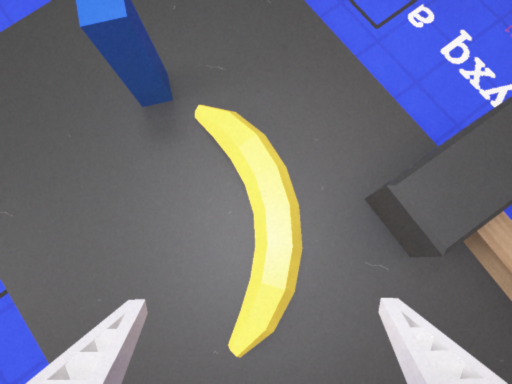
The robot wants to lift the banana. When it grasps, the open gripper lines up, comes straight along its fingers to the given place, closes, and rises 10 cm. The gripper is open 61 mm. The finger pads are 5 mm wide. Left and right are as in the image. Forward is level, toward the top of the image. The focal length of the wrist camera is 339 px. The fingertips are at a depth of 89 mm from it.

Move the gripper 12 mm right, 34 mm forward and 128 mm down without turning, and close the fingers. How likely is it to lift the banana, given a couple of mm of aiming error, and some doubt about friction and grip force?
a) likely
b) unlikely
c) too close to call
c

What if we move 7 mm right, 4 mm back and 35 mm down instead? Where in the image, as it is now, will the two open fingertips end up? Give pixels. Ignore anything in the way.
(196, 306) and (365, 305)

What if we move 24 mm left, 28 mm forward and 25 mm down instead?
(108, 213) and (280, 211)

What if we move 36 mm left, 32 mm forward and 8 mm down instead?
(44, 192) and (243, 190)

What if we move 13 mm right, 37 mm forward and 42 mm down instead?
(218, 197) and (369, 195)

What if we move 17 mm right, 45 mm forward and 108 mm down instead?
(239, 205) and (342, 204)

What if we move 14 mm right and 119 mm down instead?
(234, 281) and (335, 280)

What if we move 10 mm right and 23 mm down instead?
(201, 297) and (388, 296)
